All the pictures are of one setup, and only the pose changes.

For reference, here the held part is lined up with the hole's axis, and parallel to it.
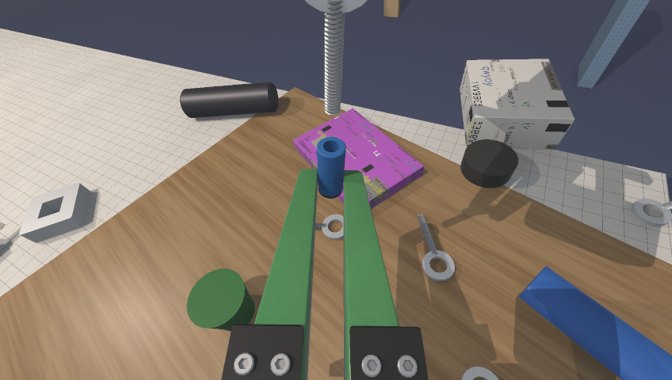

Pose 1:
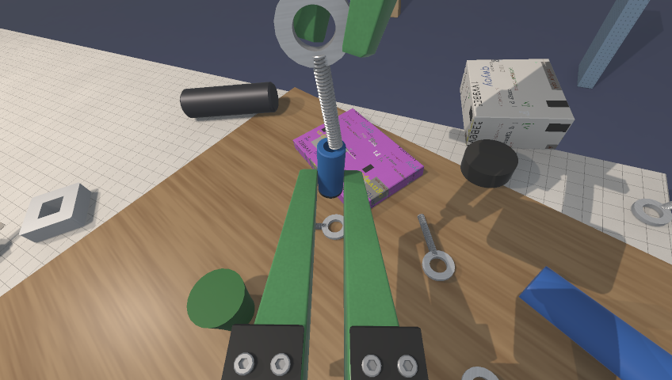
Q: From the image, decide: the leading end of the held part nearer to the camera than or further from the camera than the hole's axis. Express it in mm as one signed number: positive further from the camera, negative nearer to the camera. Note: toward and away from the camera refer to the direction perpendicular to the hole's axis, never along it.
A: -0.2

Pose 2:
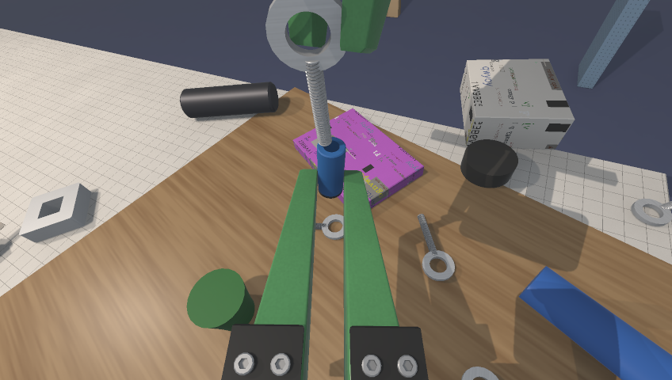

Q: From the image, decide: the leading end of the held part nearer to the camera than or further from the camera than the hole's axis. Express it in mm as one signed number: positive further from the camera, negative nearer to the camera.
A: 1.1

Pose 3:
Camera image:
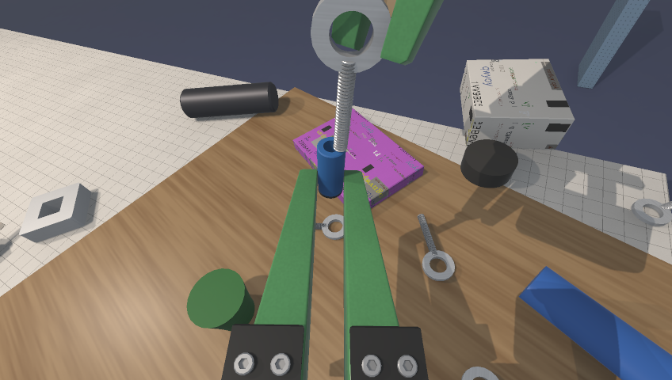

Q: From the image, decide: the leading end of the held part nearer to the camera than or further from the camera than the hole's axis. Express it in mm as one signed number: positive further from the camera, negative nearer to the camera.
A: -0.8

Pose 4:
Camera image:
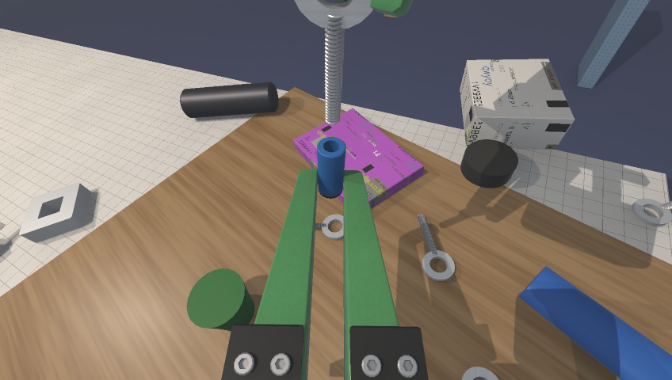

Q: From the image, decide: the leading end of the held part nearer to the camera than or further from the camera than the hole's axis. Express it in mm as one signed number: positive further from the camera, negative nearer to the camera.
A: 0.2
